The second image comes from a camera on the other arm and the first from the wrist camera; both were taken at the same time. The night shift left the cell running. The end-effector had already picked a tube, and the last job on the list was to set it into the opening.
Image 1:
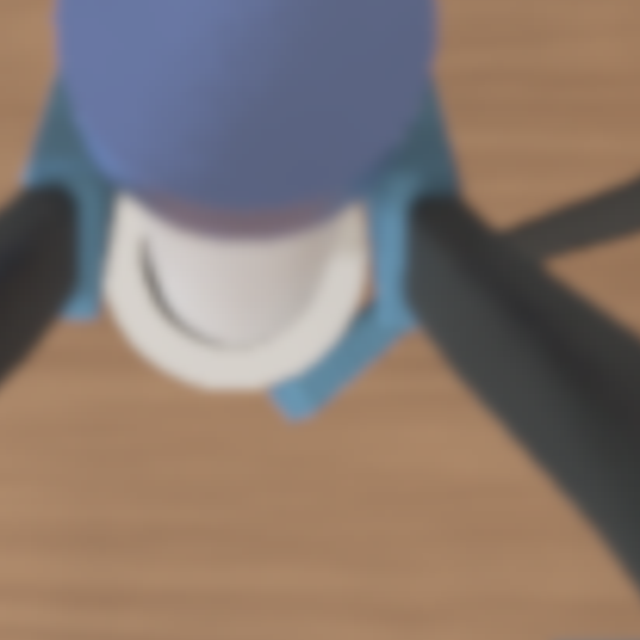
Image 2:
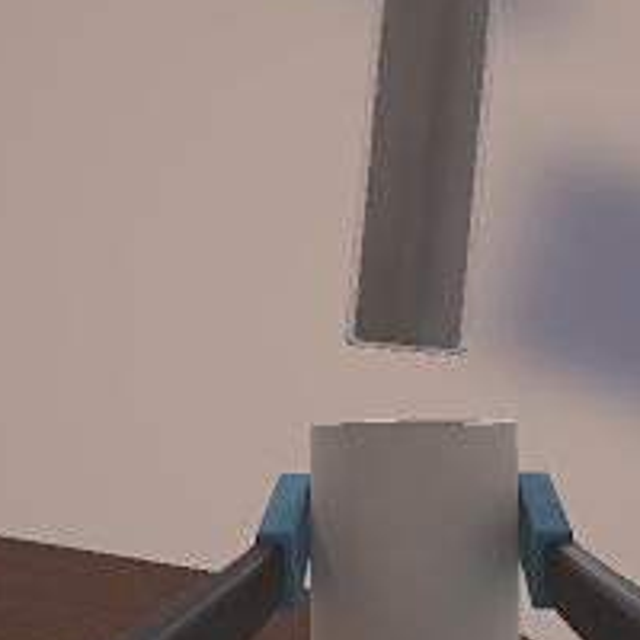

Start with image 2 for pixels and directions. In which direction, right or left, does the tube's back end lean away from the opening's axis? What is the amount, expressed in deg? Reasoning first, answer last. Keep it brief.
Tip at (405, 350)
30 mm back along its center line: (423, 152)
If it were straight, that would be at (404, 154)
The difference has a component of 19.1 px right
At about 6.57 px/mm, that's 19.1 / 6.57 = 2.9 mm
Its back end leans asin(2.9 / 30) = 6° that way, so its tip points left
Answer: Right, 6 deg

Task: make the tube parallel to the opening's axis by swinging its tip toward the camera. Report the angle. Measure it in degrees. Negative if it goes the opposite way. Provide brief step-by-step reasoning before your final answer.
Tip at (405, 350)
30 mm back along its center line: (423, 152)
If it were straight, that would be at (404, 154)
The difference has a component of 2.9 px toward the camera
At about 1.55 px/mm, that's 2.9 / 1.55 = 1.9 mm
Its back end leans asin(1.9 / 30) = 4° that way, so its tip points away from the camera
Answer: +4

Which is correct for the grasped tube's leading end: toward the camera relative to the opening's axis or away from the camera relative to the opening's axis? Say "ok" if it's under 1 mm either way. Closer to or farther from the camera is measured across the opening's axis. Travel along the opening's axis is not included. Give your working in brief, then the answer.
Tip at (405, 350), opening at (413, 422)
Gap along the axis ≈ 10.9 mm
Pushed straight in, it lands at (406, 422)
Its miss has a component of 0.0 px toward the camera
Scale that way ≈ 0.11 px/mm
Offset = 0.0 / 0.11 = 0.0 mm
Answer: ok
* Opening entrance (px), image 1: (233, 252)
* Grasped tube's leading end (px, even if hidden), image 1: (241, 259)
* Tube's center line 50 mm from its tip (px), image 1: (242, 191)
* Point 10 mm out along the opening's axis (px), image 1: (234, 251)
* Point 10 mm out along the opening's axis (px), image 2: (413, 355)
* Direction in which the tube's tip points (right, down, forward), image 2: [-0.09, 1.00, -0.02]
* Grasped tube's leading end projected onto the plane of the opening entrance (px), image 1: (239, 259)

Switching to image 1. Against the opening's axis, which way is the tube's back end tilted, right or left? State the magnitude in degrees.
Left, 1 deg
